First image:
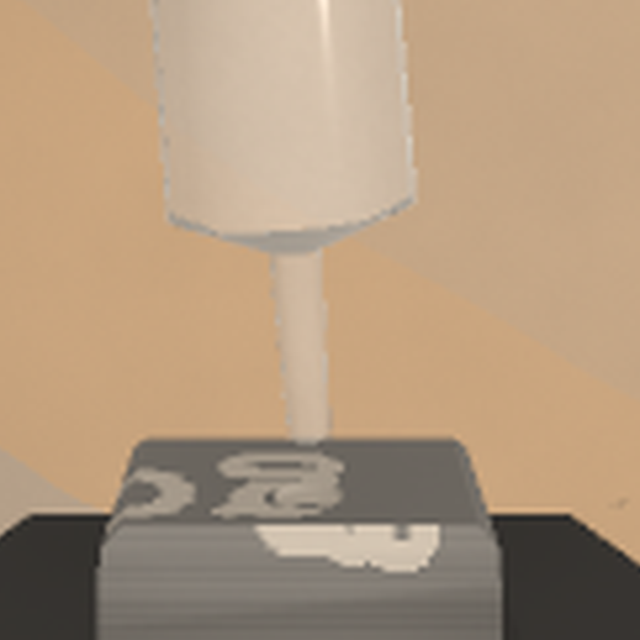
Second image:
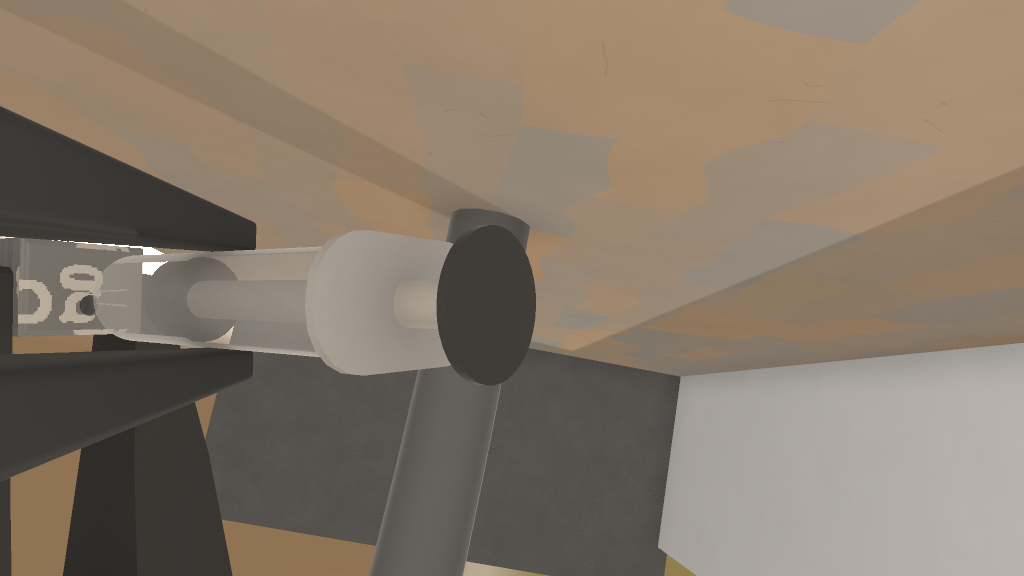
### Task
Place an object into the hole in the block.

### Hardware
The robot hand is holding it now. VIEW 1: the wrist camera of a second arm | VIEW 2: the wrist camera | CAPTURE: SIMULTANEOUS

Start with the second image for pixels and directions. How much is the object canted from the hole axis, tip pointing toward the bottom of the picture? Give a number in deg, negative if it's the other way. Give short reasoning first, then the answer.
Tip at (100, 297)
50 mm back along its center line: (240, 300)
If it were straight, that would be at (258, 301)
The difference has a component of 0.9 px toward the top of the picture
At about 5.5 px/mm, that's 0.9 / 5.5 = 0.2 mm
Its rear end leans asin(0.2 / 50) = 0° that way
Answer: 0

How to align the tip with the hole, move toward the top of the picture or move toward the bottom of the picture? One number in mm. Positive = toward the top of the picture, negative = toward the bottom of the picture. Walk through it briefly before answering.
Tip at (100, 297), hole at (90, 305)
Gap along the axis ≈ 3.5 mm
Pushed straight in, it lands at (91, 297)
Its miss has a component of 8.2 px toward the top of the picture
Scale that way ≈ 4.47 px/mm
Offset = 8.2 / 4.47 = 1.8 mm
Answer: -1.8

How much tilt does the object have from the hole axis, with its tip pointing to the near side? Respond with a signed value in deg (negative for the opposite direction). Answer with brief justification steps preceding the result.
Tip at (100, 297)
50 mm back along its center line: (240, 300)
If it were straight, that would be at (258, 301)
The difference has a component of 17.8 px to the near side
At about 4.53 px/mm, that's 17.8 / 4.53 = 3.9 mm
Its rear end leans asin(3.9 / 50) = 4° that way, so its tip points to the far side
Answer: -4

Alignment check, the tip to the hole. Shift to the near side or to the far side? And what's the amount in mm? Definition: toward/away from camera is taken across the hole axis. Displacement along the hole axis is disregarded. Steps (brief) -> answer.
The second image: tip at (100, 297), hole at (90, 305)
The first image: tip at (309, 436), hole at (308, 496)
Let g be the gap along the axis, d the offset away from the second image's camera, and s the offset downward in the second image
s ≈ -1.8 mm
In the second image it looks 1.7 mm out along the axis: 0.48 g + 0.87 d + 0.01 s = 1.7
In the first image it looks 3.9 mm out along the axis: 0.94 g - 0.34 s = 3.9
Solving: g = 3.5 mm, d = 0.0 mm
Answer: 0.0 mm

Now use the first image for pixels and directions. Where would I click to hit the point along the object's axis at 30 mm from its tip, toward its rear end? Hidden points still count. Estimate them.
(276, 13)

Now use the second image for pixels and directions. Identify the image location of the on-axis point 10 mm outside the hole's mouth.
(117, 306)

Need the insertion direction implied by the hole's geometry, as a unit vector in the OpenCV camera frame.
[-0.88, -0.02, 0.47]

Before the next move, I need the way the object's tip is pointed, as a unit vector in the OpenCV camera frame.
[-0.84, -0.01, 0.54]

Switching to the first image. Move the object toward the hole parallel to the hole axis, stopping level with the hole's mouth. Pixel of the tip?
(309, 486)
